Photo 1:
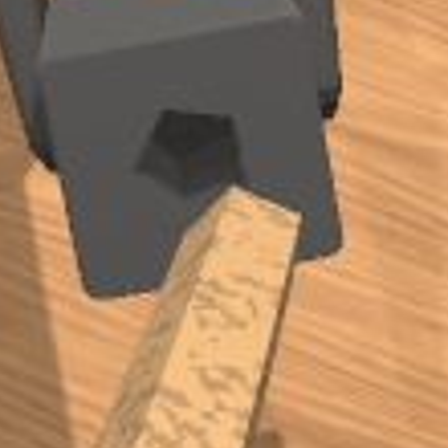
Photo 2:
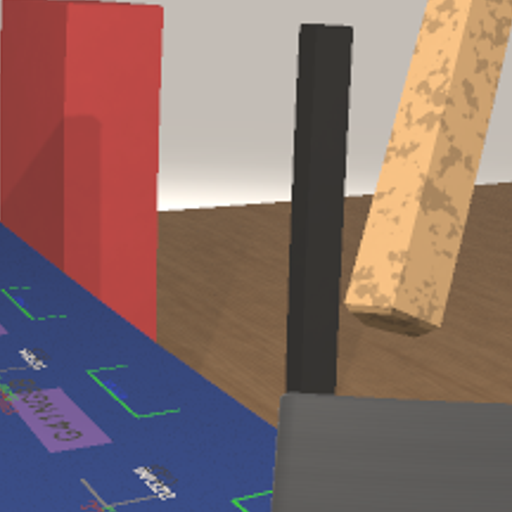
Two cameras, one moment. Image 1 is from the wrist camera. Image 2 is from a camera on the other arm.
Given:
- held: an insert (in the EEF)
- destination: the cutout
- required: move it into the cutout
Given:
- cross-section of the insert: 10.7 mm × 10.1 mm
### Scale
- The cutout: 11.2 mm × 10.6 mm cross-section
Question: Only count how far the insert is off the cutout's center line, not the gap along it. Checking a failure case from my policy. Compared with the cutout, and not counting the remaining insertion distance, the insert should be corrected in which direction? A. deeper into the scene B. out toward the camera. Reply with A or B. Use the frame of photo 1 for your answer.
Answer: B
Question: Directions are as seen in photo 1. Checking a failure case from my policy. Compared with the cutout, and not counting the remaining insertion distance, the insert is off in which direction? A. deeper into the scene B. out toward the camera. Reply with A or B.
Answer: A
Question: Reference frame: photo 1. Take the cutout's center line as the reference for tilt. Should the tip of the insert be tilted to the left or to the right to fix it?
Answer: The tip should be tilted to the left.
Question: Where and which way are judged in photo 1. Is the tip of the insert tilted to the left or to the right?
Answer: The tip is tilted to the right.
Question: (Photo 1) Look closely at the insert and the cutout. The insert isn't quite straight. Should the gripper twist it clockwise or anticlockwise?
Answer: anticlockwise
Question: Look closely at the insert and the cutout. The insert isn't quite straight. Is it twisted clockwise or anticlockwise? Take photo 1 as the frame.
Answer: clockwise
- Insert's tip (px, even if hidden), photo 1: (246, 240)
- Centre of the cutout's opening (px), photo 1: (192, 161)
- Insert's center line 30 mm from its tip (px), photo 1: (200, 383)
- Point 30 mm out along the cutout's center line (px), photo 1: (210, 269)
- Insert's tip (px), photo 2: (390, 324)
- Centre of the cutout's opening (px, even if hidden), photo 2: (417, 418)
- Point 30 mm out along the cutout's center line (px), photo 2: (430, 147)
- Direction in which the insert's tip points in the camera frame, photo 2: [-0.24, 0.88, -0.40]
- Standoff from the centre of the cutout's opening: 11 mm
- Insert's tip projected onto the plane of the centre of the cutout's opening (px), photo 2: (384, 422)
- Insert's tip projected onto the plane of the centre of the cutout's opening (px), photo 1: (238, 203)
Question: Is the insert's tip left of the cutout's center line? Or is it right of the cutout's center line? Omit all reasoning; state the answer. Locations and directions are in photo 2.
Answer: Left
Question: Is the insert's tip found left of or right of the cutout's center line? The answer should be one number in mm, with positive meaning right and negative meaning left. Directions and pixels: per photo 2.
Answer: -3
